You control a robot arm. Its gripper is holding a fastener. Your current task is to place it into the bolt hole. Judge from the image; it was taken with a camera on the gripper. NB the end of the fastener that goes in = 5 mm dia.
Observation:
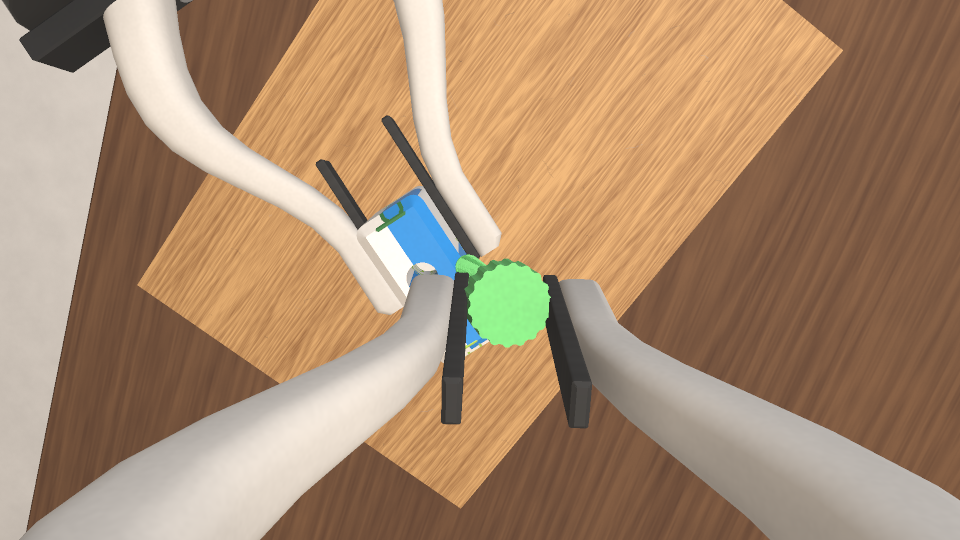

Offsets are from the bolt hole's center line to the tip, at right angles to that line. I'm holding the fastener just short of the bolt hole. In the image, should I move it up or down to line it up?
down

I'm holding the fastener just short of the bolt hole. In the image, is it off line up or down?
up

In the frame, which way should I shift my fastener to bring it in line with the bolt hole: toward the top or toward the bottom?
bottom

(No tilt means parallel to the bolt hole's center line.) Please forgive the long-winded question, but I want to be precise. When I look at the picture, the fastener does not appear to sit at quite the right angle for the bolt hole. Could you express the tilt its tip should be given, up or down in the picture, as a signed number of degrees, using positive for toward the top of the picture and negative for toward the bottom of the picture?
+2°

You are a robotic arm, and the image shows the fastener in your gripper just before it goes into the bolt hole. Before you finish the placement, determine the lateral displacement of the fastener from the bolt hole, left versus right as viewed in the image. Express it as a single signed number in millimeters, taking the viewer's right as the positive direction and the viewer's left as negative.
+8.7 mm

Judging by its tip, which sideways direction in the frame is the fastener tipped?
Left

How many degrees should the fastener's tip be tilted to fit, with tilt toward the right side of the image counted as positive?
9°

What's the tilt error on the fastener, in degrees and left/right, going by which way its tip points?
9° left
